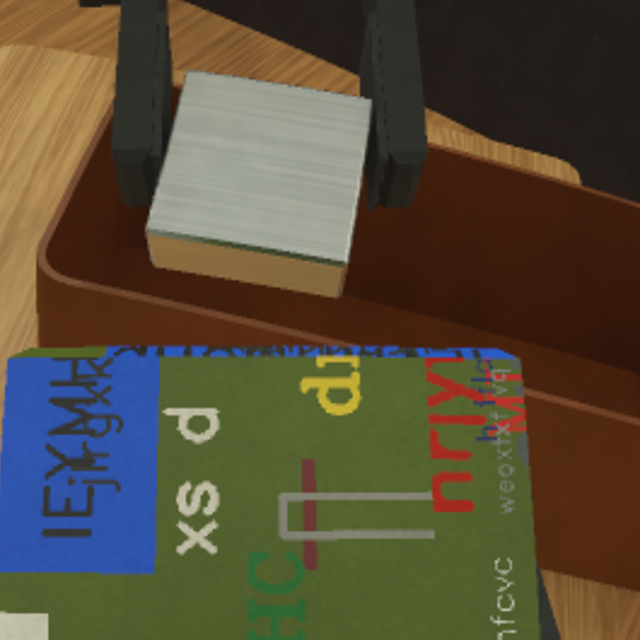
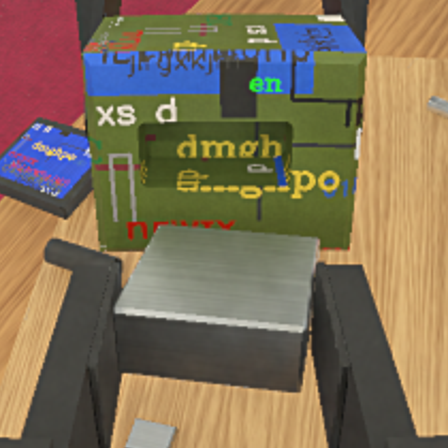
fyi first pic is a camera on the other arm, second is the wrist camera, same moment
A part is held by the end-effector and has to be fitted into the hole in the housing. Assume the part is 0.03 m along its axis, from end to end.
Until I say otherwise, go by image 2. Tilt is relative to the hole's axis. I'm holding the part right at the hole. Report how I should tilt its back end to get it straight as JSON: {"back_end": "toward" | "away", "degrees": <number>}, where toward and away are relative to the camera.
{"back_end": "away", "degrees": 3}

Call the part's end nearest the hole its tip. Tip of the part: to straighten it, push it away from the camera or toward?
Toward

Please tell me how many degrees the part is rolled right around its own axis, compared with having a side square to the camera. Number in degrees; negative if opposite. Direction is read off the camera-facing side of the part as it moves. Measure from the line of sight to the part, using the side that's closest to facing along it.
-15

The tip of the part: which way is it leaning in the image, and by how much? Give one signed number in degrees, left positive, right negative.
-11°

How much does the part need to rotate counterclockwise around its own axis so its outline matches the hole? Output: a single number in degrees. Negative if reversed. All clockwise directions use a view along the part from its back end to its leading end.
0

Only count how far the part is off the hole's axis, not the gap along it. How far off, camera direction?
10.5 mm too far from the camera.

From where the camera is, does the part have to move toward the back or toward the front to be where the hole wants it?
front

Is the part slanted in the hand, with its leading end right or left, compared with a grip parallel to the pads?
Right
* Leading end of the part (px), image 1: (245, 266)
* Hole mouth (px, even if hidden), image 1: (276, 405)
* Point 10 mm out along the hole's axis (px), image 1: (275, 336)
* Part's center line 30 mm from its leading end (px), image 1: (279, 104)
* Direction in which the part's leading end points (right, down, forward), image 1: [-0.19, 0.96, -0.22]
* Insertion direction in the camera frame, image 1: [0.00, 0.97, -0.26]
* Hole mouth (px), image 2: (215, 154)
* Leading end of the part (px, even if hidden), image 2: (237, 259)
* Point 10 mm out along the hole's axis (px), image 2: (215, 174)
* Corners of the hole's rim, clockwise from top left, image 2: (137, 122), (293, 121), (290, 187), (141, 187)
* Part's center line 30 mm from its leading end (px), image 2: (206, 352)
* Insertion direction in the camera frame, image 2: [0.00, -0.59, 0.81]
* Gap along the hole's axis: 25.9 mm
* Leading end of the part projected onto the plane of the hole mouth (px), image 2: (234, 198)
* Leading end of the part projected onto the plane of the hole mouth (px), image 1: (245, 429)

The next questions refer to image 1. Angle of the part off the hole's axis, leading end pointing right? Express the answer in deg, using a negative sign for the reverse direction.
-11

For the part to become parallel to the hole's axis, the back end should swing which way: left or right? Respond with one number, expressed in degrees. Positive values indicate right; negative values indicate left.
-11

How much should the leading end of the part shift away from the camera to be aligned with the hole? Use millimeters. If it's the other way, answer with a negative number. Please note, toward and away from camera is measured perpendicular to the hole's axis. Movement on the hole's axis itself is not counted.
-10.3
